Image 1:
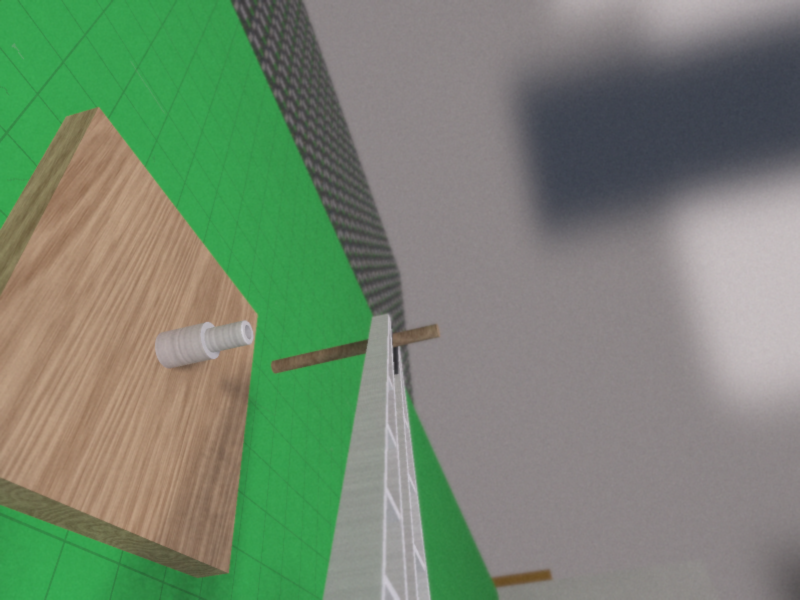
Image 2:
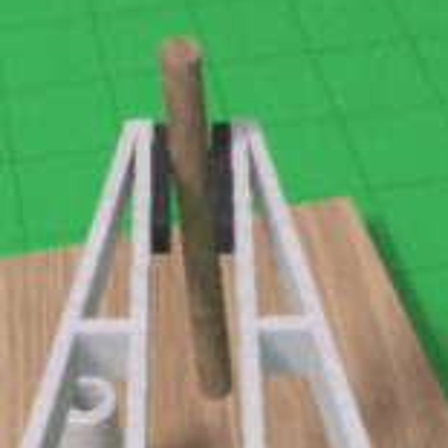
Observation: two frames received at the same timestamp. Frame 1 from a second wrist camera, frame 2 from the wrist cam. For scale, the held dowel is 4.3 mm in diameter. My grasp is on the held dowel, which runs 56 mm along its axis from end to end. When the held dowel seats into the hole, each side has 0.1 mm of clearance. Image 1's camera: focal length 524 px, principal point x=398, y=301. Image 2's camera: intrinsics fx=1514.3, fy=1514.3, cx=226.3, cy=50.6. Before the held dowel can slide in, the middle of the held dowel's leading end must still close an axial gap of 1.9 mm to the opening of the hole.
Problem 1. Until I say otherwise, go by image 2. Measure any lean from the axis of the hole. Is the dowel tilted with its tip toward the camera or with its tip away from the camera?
It's tilted 3° with its tip away from the camera.

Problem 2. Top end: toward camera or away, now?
toward

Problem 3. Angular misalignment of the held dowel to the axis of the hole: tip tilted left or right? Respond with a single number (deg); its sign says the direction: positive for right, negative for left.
+4
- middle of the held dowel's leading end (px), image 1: x=274, y=367
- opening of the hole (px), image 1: x=248, y=332
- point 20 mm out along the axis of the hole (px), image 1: x=309, y=318
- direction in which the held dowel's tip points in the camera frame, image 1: [-0.95, 0.23, 0.22]
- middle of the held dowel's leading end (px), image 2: x=215, y=385
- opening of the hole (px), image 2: x=86, y=396
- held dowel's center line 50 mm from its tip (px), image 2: x=183, y=92
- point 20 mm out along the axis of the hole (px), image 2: x=77, y=286
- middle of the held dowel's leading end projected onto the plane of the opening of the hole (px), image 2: x=215, y=395
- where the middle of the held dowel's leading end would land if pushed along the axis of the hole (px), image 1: x=268, y=368

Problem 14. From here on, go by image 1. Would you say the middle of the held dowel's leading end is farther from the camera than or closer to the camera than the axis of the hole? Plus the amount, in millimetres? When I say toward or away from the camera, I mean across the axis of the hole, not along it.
farther, 10.2 mm
